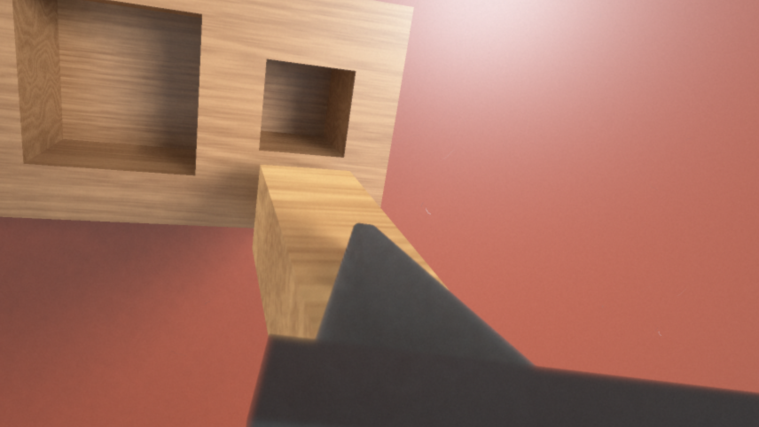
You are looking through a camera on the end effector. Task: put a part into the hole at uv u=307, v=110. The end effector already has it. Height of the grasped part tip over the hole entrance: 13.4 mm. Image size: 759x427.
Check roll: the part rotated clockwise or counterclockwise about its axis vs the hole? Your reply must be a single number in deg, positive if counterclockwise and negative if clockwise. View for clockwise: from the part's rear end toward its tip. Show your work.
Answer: Across its tip, its midline runs from (259, 206) to (338, 210)
Matched to the hole, that would run from (259, 206) to (338, 210)
So it's rolled about 0°
Final answer: 0
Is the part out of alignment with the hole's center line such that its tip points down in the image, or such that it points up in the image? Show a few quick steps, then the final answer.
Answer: Tip at (300, 208)
30 mm back along its center line: (317, 247)
If it were straight, that would be at (314, 241)
The difference has a component of 6.1 px down in the image
At about 3.1 px/mm, that's 6.1 / 3.1 = 2.0 mm
Its rear end leans asin(2.0 / 30) = 4° that way, so its tip points up in the image
Final answer: up
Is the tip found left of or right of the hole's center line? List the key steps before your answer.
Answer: Tip at (300, 208), hole at (307, 110)
Gap along the axis ≈ 13.4 mm
Pushed straight in, it lands at (295, 197)
Its miss has a component of 14.7 px left
Scale that way ≈ 2.71 px/mm
Offset = 14.7 / 2.71 = 5.4 mm
Final answer: left
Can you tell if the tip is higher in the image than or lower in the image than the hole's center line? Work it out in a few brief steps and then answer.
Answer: Tip at (300, 208), hole at (307, 110)
Gap along the axis ≈ 13.4 mm
Pushed straight in, it lands at (295, 197)
Its miss has a component of 85.6 px down in the image
Scale that way ≈ 2.67 px/mm
Offset = 85.6 / 2.67 = 32.1 mm
Final answer: lower
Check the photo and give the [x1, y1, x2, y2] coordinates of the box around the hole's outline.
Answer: [258, 58, 356, 157]
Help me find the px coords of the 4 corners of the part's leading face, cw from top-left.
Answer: (263, 167), (345, 172), (333, 245), (255, 243)
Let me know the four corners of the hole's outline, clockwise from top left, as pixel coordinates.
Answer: (266, 58), (356, 70), (344, 157), (258, 150)
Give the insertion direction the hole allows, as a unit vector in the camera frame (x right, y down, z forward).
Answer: [-0.22, -0.33, 0.92]
